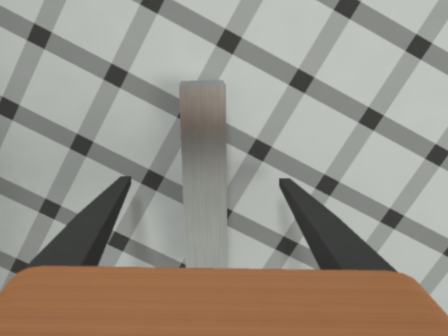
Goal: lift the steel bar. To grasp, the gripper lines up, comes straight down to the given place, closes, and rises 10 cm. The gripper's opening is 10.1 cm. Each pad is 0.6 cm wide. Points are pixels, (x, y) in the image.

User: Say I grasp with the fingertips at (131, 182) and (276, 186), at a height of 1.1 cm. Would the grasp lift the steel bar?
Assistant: Yes
